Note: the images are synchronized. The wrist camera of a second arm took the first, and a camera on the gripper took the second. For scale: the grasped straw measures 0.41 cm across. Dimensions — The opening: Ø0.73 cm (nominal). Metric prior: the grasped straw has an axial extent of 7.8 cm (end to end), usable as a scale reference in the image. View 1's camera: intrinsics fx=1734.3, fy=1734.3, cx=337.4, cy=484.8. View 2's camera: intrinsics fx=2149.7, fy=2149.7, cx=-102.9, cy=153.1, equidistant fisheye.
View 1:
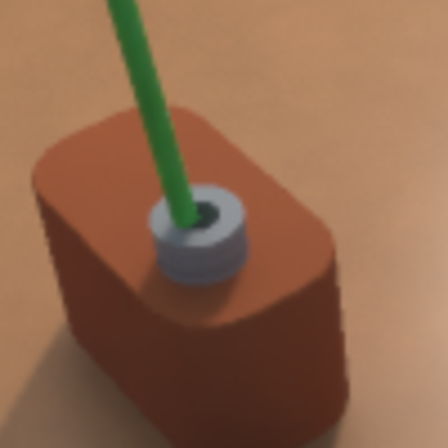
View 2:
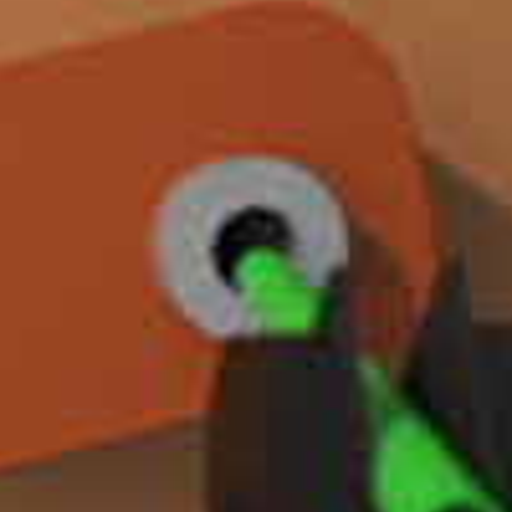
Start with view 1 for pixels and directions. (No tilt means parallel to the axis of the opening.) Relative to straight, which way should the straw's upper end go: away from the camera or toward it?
Its upper end should go toward the camera.

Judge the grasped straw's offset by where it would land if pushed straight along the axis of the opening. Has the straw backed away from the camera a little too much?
No

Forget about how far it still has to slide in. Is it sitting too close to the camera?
Yes

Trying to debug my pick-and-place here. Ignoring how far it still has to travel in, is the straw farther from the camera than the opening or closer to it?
Closer

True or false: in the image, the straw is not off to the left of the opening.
False

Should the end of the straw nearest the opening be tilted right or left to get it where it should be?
left

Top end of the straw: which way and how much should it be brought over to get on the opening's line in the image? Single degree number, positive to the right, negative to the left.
5.1°
